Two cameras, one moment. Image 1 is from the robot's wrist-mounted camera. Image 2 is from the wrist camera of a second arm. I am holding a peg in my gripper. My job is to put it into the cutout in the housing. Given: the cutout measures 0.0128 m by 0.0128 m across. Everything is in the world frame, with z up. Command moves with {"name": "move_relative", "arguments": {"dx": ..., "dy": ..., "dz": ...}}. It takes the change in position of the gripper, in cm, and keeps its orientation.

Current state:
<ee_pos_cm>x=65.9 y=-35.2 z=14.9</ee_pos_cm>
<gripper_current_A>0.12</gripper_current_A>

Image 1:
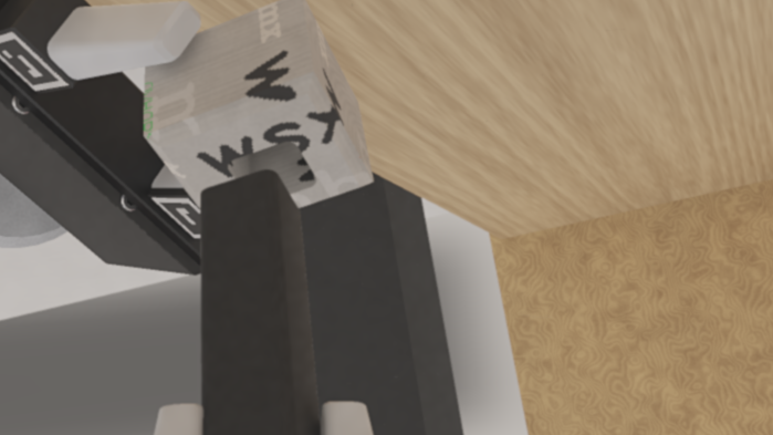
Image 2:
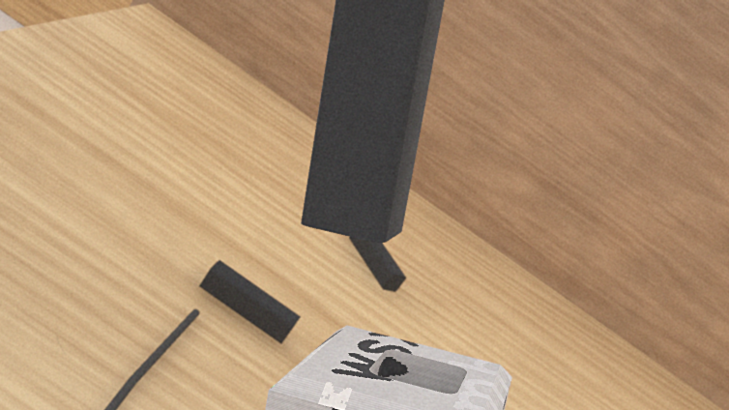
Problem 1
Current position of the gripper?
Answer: x=65.9 y=-35.2 z=14.9
